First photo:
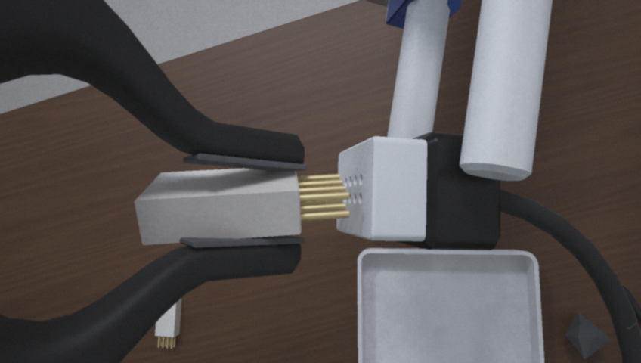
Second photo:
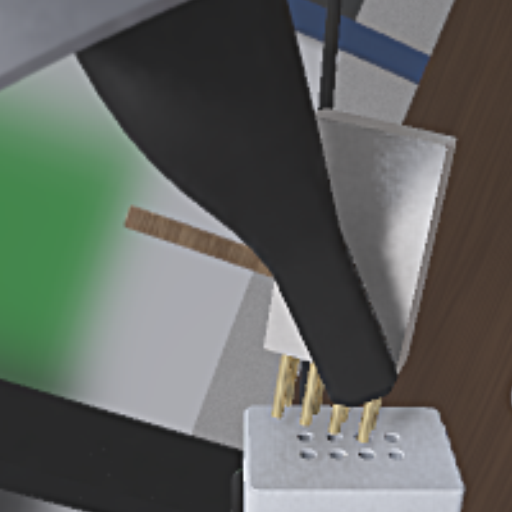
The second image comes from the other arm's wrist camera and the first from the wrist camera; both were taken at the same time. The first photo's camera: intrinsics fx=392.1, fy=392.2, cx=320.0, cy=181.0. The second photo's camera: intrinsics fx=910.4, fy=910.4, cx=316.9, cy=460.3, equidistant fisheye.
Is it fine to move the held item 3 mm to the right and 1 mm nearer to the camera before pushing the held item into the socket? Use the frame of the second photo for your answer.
No. Tilt the held item's back end 6° to the left and 6° nearer to the camera, pivoting on its leading end. Twist it 21° anticlockwise, as seen from its back end. Then make that move, and guide it straight in.

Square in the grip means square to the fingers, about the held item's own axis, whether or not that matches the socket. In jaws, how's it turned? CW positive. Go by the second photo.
+22°
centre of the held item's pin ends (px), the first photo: (343, 194)
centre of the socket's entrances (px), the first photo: (352, 189)
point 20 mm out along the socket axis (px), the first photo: (250, 185)
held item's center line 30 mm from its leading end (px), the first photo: (181, 204)
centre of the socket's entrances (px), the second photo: (350, 445)
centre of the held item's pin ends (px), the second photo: (323, 421)
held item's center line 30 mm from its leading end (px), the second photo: (372, 173)
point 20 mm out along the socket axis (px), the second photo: (366, 293)
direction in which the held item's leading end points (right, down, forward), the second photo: [-0.17, 0.85, 0.49]
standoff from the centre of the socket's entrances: 3 mm
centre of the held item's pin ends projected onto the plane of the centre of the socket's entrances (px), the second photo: (322, 440)
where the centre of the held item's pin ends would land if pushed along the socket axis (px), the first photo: (357, 195)
